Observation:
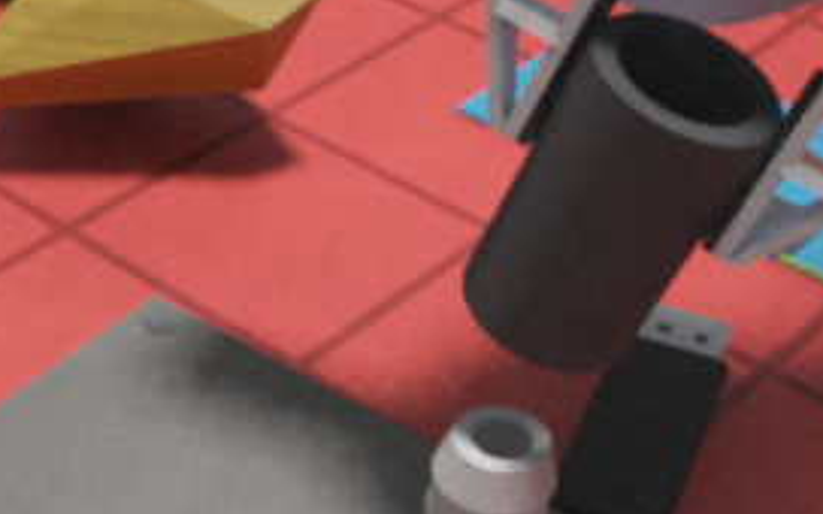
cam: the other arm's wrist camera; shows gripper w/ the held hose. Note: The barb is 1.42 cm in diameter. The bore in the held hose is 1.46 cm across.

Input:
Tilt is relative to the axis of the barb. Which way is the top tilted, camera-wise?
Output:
Toward the camera.

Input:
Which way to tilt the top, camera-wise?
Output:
Away from the camera.

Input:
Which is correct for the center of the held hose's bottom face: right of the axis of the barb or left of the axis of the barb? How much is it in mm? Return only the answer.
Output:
right, 1.2 mm

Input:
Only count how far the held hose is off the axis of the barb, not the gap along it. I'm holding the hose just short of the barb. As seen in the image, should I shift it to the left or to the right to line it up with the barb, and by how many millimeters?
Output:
To the left, 1.2 mm

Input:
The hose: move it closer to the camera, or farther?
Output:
Closer

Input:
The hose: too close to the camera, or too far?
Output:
Too far

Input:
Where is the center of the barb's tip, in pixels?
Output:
(501, 438)

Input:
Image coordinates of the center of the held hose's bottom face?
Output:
(543, 309)

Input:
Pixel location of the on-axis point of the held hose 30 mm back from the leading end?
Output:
(682, 84)

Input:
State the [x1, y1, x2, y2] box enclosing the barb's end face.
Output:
[452, 406, 551, 472]

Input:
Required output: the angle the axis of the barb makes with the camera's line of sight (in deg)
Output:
50°

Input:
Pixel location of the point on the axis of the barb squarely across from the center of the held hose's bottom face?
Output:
(523, 346)

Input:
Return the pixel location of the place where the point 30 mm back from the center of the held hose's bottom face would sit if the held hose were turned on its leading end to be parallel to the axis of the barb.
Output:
(604, 57)

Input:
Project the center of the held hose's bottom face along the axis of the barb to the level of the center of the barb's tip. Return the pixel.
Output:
(521, 401)

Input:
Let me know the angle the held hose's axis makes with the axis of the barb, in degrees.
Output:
15°
